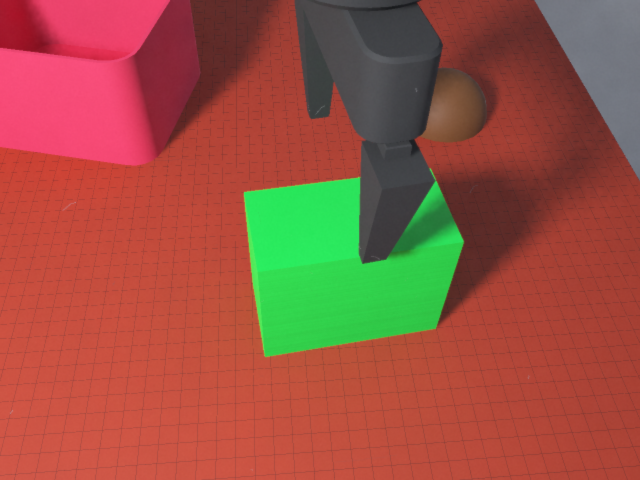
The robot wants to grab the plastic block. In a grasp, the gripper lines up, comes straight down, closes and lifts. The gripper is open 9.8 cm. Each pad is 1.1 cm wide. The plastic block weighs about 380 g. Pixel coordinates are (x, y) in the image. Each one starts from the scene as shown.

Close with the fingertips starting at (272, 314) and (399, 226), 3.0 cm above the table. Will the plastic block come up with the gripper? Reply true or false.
false

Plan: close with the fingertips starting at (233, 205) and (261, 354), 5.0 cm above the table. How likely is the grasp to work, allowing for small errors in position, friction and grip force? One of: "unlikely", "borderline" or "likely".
borderline

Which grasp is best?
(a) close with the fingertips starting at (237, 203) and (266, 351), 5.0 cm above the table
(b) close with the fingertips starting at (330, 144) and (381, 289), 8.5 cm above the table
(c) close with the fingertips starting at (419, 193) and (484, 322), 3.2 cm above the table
(a)
